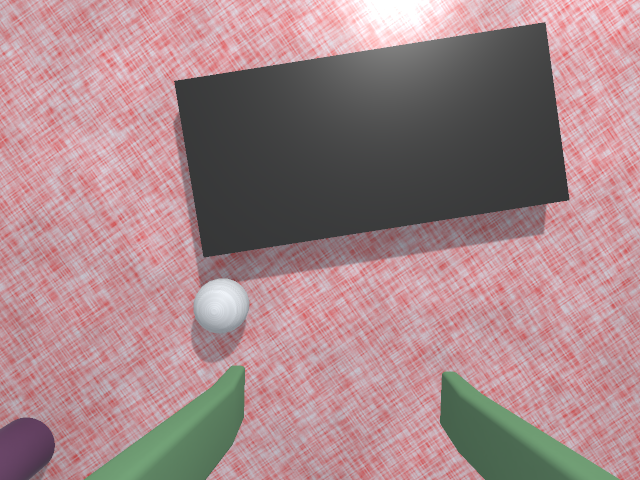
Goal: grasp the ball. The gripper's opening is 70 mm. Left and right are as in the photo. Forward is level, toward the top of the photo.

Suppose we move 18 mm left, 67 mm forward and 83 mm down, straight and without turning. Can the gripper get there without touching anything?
No.

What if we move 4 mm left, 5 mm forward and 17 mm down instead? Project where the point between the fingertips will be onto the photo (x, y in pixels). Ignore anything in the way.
(329, 364)

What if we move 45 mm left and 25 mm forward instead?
(217, 326)

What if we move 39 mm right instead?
(453, 395)

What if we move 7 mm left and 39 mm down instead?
(323, 357)
